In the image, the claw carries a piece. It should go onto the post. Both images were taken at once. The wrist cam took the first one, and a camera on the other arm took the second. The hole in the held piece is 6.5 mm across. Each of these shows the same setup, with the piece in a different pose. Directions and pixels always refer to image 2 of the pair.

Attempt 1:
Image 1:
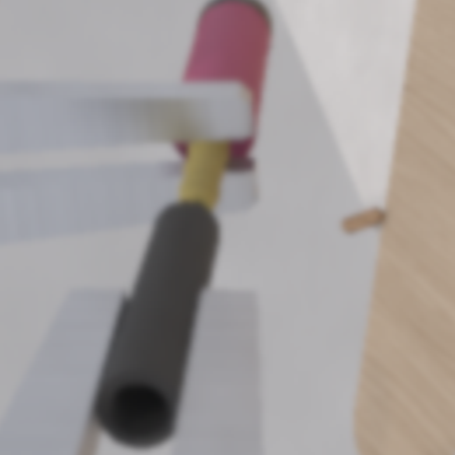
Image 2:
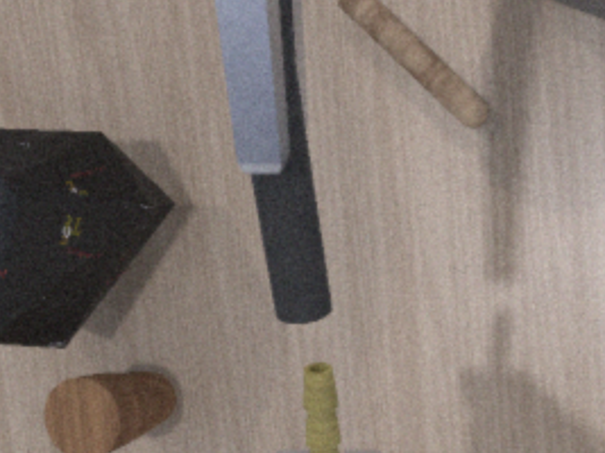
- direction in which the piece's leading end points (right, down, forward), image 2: [0.08, 0.87, 0.48]

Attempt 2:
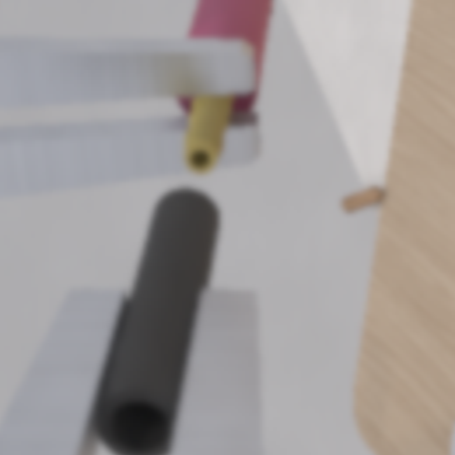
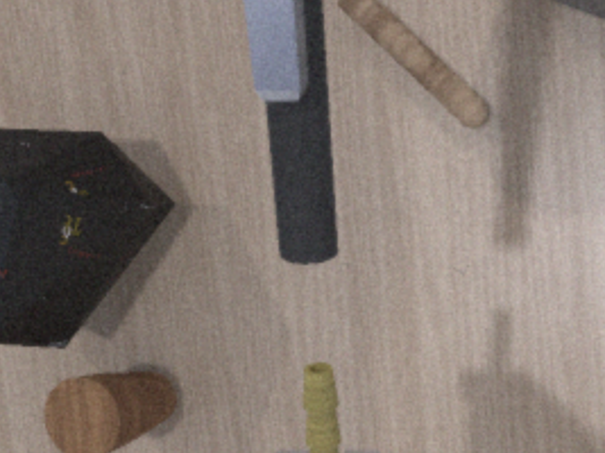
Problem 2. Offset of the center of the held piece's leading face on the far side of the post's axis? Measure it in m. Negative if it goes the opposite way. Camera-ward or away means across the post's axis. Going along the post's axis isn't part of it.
0.0000
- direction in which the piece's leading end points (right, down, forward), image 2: [0.01, 0.87, 0.48]
